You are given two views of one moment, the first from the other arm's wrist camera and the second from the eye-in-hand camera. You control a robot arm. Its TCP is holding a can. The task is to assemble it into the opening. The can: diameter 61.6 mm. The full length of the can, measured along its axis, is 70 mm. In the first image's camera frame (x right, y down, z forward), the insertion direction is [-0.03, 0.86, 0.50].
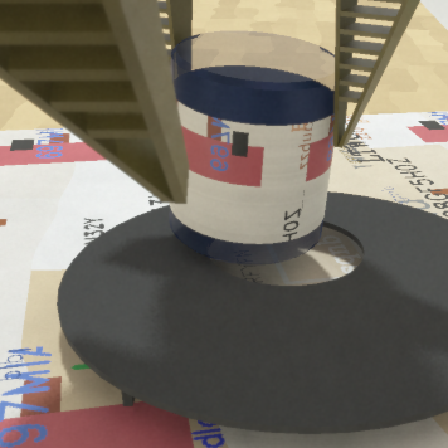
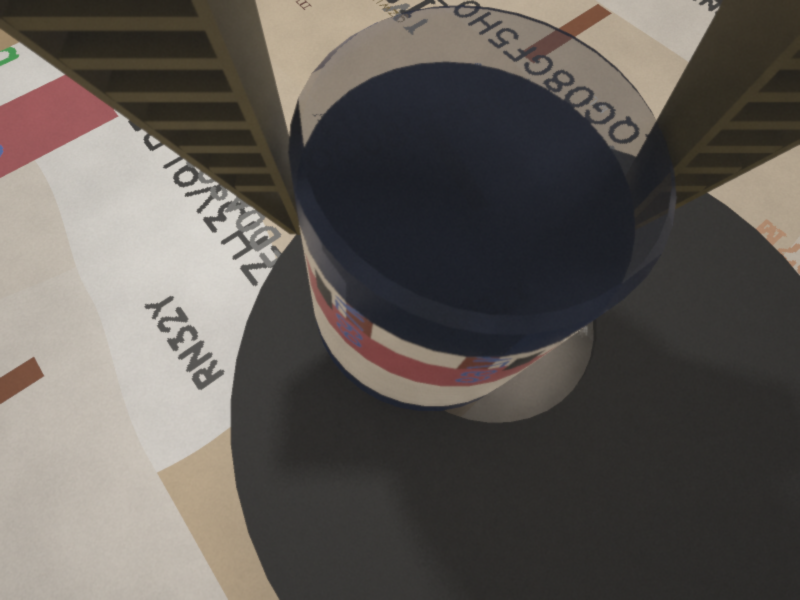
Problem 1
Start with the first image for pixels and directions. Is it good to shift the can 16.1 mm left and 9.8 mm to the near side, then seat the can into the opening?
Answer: No. That move goes the wrong way. Tilt the can's tail end 4.2° left and 4.6° to the far side, pivoting on its leading end. Shift the can 16.1 mm right and 9.8 mm to the near side. Then slide it straight in.

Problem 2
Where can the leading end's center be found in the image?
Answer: (246, 227)

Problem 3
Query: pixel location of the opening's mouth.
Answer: (285, 247)

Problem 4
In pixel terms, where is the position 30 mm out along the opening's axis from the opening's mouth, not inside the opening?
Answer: (287, 176)

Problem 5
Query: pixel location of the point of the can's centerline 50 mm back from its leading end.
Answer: (255, 108)

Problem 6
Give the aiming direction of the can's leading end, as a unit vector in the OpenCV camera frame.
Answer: [-0.11, 0.82, 0.57]

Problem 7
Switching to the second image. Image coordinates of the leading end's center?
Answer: (424, 303)

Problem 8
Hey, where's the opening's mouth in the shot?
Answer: (488, 313)

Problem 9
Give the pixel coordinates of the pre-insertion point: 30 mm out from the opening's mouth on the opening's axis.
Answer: (508, 265)

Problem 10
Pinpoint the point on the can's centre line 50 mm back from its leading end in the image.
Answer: (462, 208)

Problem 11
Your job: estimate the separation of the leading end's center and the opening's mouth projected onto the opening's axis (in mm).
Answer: 4.3 mm

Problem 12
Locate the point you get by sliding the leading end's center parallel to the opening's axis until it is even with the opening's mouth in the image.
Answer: (423, 308)

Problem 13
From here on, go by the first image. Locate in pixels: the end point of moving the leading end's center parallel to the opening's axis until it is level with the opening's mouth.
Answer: (246, 236)

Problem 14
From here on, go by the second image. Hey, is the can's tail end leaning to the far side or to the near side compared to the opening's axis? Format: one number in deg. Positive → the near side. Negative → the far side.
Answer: +0.5

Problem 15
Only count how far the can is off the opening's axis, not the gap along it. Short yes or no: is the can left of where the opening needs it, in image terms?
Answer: Yes
